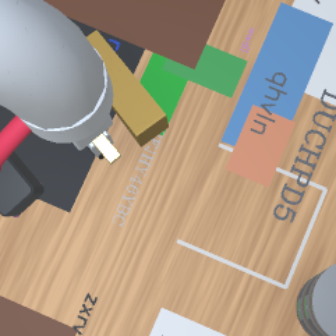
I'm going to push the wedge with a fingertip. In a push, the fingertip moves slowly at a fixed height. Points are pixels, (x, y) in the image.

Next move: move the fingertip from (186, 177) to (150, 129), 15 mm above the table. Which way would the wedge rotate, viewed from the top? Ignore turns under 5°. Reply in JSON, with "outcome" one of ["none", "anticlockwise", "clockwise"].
{"outcome": "none"}
